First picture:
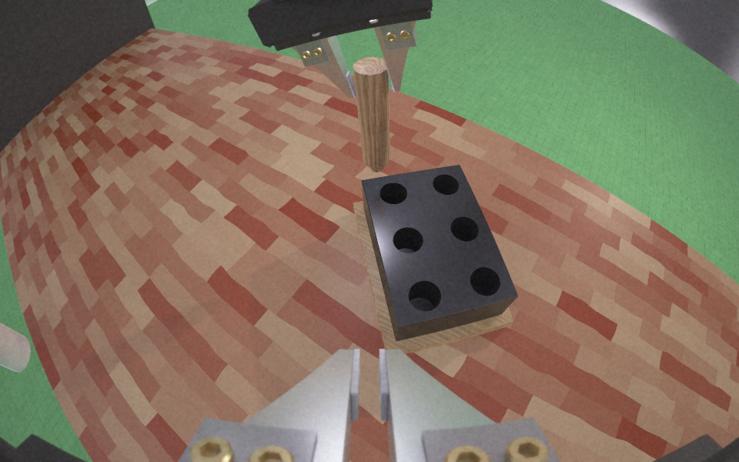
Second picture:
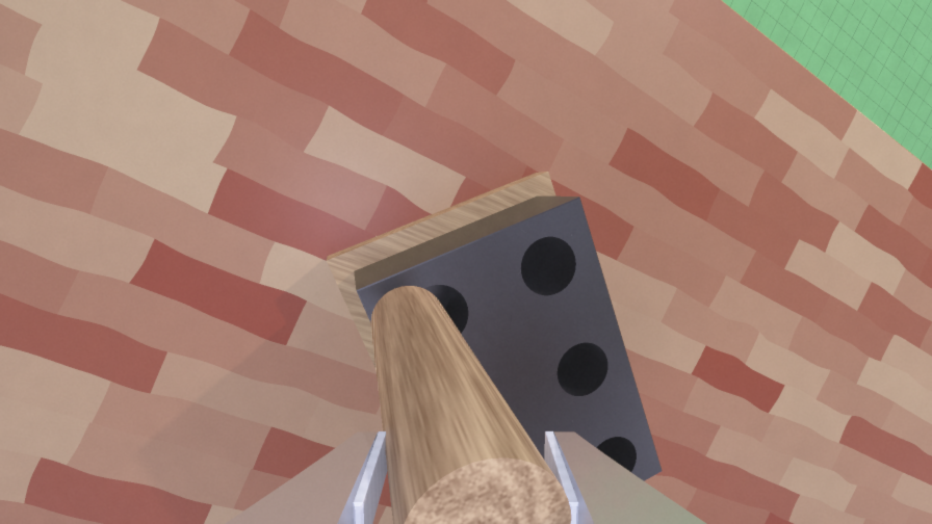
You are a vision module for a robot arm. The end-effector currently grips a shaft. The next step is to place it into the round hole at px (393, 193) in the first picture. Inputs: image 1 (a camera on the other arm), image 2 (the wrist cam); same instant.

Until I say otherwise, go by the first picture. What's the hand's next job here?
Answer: Tilt the shaft's tail end 2° farther from the camera, pivoting on its tip. Shift the shaft 0.0143 m right and 0.0105 m closer to the camera. Then slide it straight in.
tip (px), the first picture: [377, 167]
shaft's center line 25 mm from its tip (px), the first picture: [375, 147]
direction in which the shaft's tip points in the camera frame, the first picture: [0.06, 0.51, 0.86]
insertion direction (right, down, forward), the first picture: [0.03, 0.54, 0.84]
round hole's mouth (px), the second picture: [438, 315]
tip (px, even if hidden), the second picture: [403, 309]
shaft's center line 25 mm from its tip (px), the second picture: [413, 334]
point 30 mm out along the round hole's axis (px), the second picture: [456, 339]
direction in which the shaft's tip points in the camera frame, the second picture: [-0.23, -0.19, 0.95]
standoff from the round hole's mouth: 0.0204 m
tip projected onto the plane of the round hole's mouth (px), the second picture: [396, 295]
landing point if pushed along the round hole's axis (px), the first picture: [377, 183]
